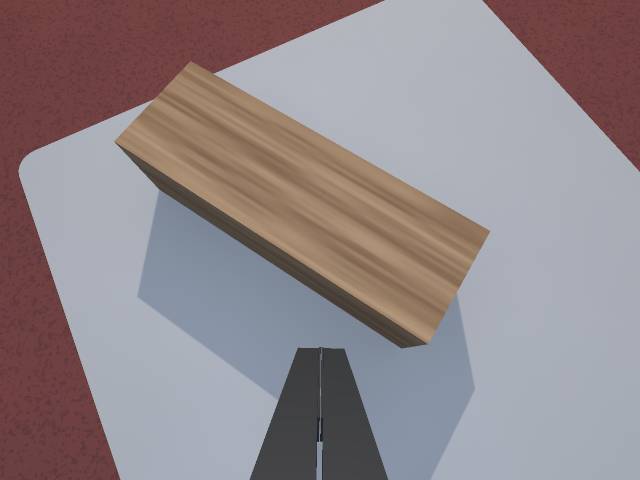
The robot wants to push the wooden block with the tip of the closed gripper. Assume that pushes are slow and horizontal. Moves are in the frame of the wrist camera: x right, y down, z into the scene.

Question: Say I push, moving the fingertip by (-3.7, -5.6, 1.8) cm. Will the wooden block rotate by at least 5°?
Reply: Yes

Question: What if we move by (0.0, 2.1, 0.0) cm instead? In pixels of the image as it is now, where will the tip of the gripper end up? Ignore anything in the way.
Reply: (320, 419)

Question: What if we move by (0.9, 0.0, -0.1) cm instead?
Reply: (346, 359)

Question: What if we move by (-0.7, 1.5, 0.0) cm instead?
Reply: (299, 403)

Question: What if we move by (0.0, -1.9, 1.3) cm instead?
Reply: (320, 296)

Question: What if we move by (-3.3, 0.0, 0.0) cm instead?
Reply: (223, 358)
